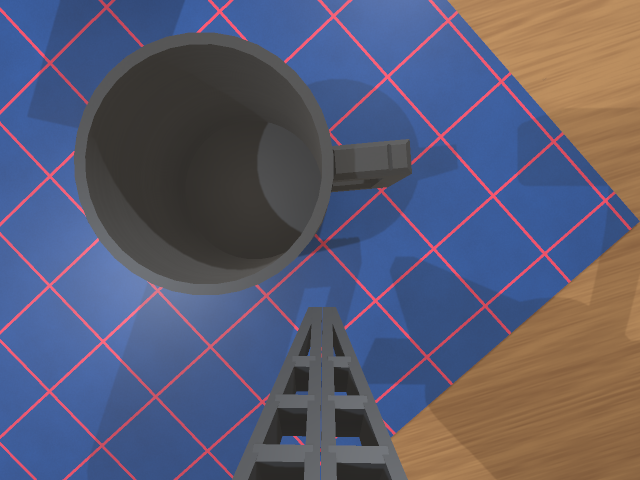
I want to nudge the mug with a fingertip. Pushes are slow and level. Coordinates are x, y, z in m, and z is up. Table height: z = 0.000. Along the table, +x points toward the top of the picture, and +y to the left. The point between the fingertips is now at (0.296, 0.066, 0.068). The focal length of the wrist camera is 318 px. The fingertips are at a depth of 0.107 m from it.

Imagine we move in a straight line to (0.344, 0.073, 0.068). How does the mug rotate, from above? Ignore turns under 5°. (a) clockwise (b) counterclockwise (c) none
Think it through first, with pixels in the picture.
The push goes from (322, 314) to (301, 169).
In the picture, it goes mostly up.
The center of mass is at (253, 183). Projected to the push's height, it's at (229, 169).
The push's line passes right of the center of mass.
Pushing up, right of the center of mass, turns it counterclockwise.
Answer: b
